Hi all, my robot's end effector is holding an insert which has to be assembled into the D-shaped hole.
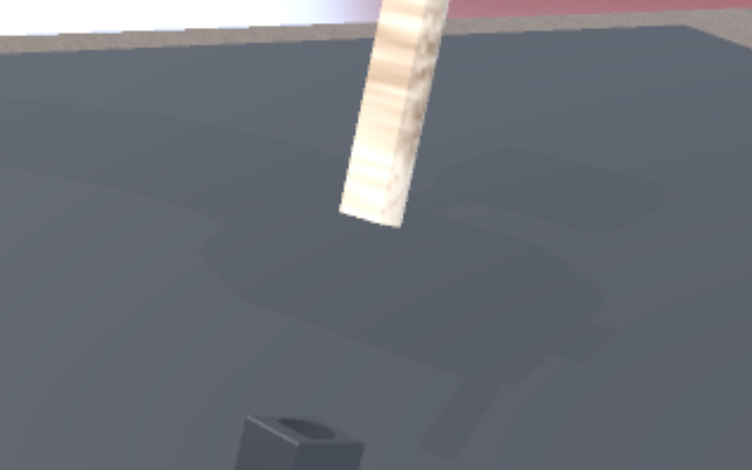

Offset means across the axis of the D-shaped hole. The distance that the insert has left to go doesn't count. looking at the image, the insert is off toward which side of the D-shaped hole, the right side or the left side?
the right side

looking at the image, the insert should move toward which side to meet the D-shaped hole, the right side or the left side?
the left side

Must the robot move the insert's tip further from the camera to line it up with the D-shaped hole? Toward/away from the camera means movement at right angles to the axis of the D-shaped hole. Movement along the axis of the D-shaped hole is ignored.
no

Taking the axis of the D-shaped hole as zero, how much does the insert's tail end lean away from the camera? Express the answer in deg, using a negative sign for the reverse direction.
1

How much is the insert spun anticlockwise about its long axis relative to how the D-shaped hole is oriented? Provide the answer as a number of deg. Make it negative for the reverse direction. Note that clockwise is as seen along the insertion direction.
10
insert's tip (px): (370, 219)
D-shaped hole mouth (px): (306, 429)
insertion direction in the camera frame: [-0.26, 0.94, 0.22]
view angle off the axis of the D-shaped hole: 75°
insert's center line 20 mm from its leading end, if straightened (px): (399, 90)
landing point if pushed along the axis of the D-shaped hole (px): (322, 429)
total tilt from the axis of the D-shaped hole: 1°
